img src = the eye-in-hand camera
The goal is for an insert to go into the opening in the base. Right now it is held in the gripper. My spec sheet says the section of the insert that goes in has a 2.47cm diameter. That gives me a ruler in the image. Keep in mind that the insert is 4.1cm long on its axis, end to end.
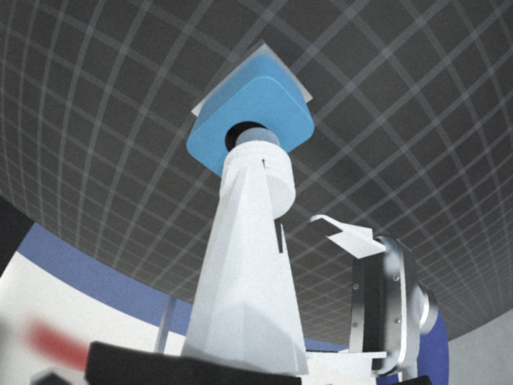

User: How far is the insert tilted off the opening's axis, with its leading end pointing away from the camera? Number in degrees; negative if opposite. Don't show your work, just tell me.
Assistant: -1

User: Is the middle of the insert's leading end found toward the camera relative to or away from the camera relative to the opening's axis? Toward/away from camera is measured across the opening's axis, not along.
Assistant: Toward

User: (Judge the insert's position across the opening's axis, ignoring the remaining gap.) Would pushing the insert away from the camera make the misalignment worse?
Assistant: No

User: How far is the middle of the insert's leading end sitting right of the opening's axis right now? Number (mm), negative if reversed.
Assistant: 5.2

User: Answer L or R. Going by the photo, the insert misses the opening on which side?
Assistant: R

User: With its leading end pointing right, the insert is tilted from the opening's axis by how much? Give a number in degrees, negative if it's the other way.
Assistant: 0
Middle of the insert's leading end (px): (257, 145)
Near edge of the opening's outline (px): (249, 121)
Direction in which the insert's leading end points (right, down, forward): [0.00, -0.73, 0.68]
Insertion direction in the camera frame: [0.00, -0.72, 0.69]
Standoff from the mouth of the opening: 5.4 mm
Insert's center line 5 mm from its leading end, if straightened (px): (257, 150)
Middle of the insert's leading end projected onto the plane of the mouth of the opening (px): (257, 140)
